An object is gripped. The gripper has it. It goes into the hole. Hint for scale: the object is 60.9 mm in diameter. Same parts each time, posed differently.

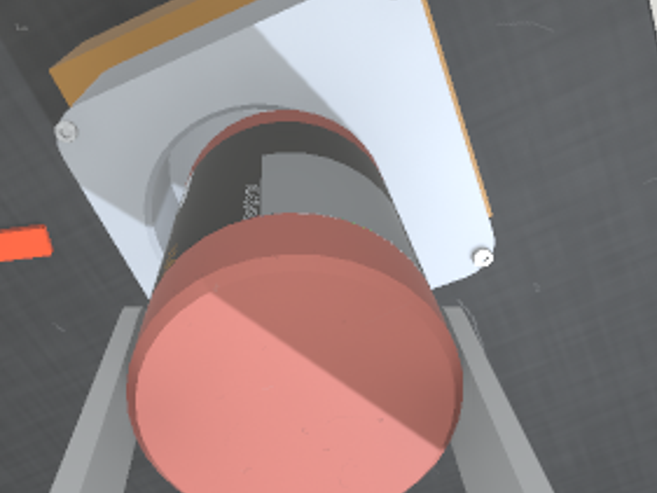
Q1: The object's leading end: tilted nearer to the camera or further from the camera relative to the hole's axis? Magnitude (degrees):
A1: 2° further

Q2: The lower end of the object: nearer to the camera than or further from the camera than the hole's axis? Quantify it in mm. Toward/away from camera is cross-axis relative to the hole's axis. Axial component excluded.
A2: 4.3 mm nearer

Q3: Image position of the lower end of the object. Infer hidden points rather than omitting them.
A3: [284, 207]

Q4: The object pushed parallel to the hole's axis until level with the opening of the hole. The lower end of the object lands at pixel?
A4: [284, 205]

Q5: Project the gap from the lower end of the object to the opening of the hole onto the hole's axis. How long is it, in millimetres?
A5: 1.1 mm

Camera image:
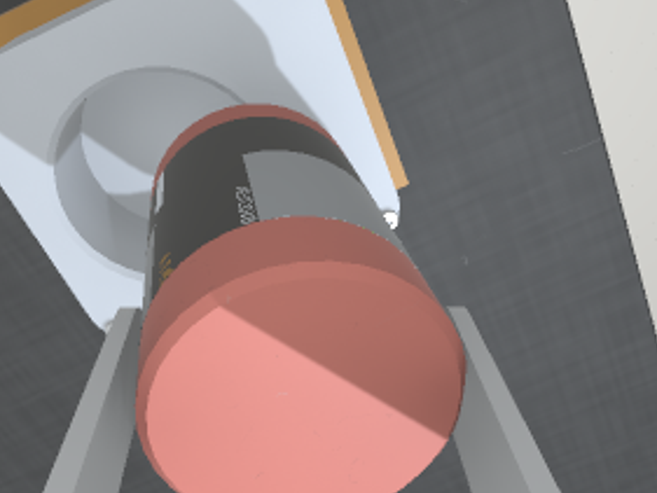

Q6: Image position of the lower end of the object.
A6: [253, 201]

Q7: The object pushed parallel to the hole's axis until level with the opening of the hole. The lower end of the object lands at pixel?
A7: [253, 192]

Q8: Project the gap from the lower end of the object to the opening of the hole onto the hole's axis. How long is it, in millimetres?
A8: 7.1 mm

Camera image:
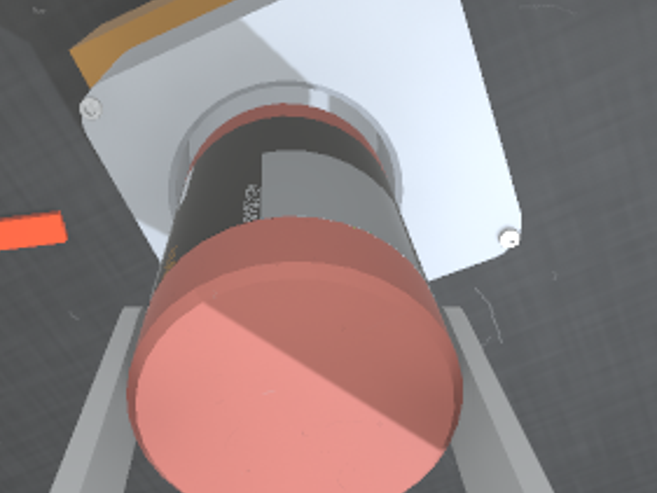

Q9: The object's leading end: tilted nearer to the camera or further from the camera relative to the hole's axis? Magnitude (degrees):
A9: 0°

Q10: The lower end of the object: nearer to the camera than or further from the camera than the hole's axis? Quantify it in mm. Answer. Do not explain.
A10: 0.0 mm

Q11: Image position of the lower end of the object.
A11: [285, 200]

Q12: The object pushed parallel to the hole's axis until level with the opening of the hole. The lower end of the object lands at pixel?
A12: [285, 198]

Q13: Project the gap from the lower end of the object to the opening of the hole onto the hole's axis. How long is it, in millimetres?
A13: 1.8 mm

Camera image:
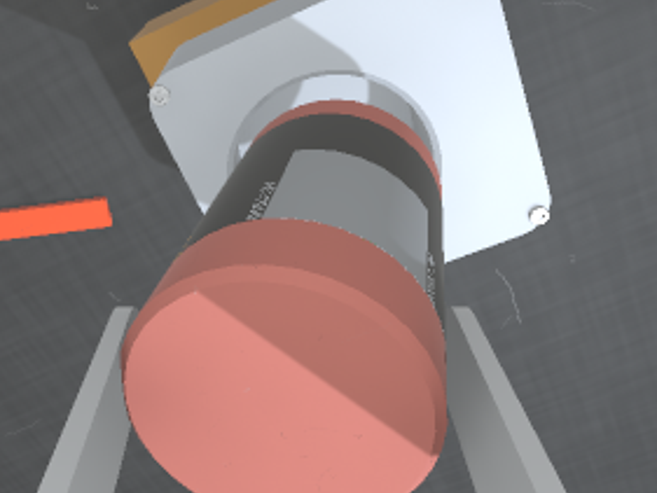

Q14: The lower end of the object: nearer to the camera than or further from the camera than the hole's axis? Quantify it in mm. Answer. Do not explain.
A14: 3.2 mm nearer

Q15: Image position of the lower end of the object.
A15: [337, 197]

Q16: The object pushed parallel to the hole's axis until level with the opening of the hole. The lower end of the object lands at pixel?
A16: [331, 169]

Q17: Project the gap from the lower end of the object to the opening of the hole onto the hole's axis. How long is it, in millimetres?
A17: 23.6 mm

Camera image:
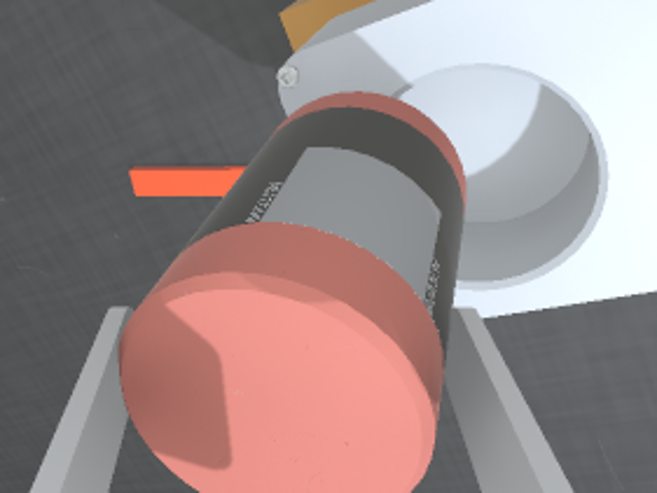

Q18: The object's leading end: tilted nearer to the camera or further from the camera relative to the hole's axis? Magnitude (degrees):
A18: 0°

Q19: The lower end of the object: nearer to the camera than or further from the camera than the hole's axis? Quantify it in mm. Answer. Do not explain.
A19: 8.0 mm further

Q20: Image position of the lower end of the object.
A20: [360, 190]

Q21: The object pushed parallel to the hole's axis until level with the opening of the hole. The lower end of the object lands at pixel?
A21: [365, 180]

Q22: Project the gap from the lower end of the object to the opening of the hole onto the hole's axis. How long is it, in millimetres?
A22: 7.1 mm

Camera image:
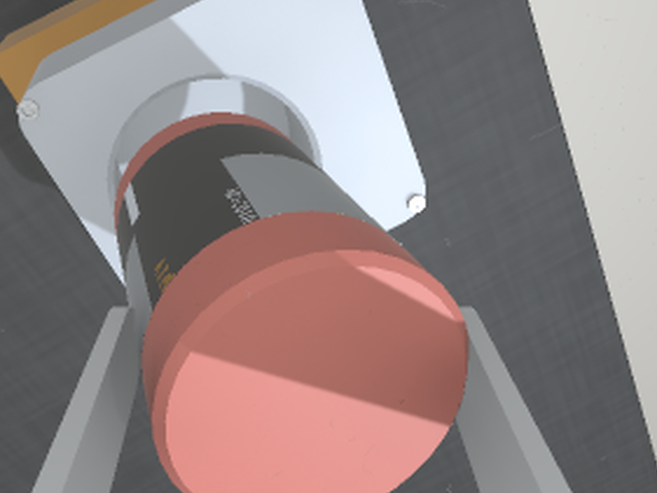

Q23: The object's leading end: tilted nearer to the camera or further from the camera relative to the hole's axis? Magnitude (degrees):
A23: 0°

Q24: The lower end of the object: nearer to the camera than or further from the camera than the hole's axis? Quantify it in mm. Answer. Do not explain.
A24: 0.9 mm nearer

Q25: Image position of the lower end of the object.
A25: [216, 210]

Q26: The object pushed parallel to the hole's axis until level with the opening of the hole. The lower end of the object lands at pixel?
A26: [208, 183]

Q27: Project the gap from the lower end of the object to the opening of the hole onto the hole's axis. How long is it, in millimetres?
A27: 23.1 mm
